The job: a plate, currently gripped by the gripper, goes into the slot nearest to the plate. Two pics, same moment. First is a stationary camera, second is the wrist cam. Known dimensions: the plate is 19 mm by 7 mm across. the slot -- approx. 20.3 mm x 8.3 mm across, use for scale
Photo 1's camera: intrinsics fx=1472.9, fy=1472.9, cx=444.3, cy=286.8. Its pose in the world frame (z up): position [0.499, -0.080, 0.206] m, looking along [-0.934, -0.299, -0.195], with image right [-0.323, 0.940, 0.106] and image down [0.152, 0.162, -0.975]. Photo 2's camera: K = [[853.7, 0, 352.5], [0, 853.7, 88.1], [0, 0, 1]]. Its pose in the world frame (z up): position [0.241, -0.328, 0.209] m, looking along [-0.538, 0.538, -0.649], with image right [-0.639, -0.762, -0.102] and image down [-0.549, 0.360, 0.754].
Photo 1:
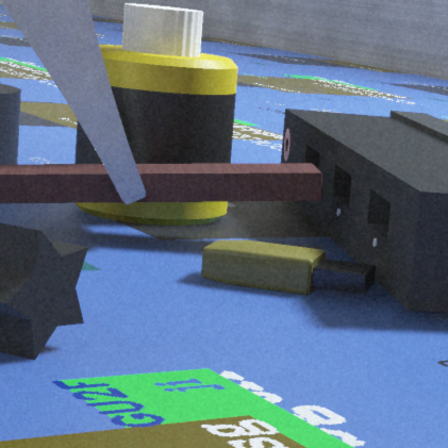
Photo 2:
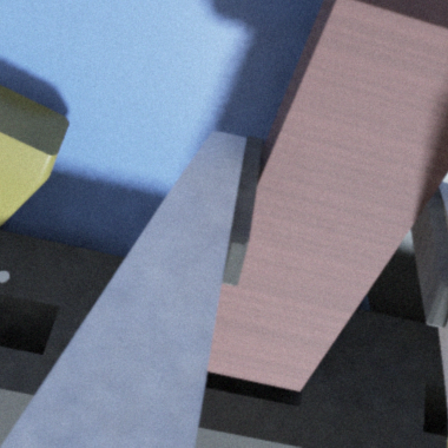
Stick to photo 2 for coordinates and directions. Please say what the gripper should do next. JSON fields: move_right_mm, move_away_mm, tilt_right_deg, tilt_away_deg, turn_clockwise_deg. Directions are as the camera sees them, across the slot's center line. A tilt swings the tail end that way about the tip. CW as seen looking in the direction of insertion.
{"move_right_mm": 0.7, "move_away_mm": 1.0, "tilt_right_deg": -2, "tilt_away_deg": -5, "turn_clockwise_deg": 1}
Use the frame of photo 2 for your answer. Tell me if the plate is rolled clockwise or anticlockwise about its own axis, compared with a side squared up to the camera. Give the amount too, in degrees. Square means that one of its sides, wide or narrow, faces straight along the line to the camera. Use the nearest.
anticlockwise, 18 degrees
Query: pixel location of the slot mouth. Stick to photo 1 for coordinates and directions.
(341, 185)
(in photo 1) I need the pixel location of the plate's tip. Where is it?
(317, 181)
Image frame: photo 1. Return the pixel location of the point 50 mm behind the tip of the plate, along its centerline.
(115, 182)
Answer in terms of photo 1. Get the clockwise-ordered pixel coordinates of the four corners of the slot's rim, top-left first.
(335, 164), (351, 175), (348, 208), (332, 195)
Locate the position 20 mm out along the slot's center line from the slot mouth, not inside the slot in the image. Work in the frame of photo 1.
(264, 180)
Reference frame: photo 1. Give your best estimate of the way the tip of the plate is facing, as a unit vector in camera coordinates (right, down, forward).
[0.98, -0.02, 0.22]
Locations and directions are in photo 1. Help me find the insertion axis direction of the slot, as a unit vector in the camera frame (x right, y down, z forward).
[0.96, 0.05, 0.29]
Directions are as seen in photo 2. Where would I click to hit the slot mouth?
(243, 369)
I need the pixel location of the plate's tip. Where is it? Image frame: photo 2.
(244, 358)
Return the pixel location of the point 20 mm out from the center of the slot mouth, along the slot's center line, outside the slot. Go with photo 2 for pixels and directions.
(266, 320)
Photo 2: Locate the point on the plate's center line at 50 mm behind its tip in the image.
(344, 172)
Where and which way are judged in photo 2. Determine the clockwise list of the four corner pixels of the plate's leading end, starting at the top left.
(189, 325), (304, 351), (299, 391), (180, 365)
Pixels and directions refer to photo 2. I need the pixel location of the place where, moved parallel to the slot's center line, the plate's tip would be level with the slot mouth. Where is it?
(237, 373)
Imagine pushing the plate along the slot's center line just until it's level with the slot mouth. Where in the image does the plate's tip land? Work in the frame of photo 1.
(342, 183)
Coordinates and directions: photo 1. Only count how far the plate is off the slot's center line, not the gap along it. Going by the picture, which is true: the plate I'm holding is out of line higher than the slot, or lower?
higher
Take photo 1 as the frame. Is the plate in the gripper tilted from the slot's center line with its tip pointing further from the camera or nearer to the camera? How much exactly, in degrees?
nearer, 4 degrees
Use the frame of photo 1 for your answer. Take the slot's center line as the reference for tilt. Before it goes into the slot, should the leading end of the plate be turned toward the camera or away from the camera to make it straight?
away
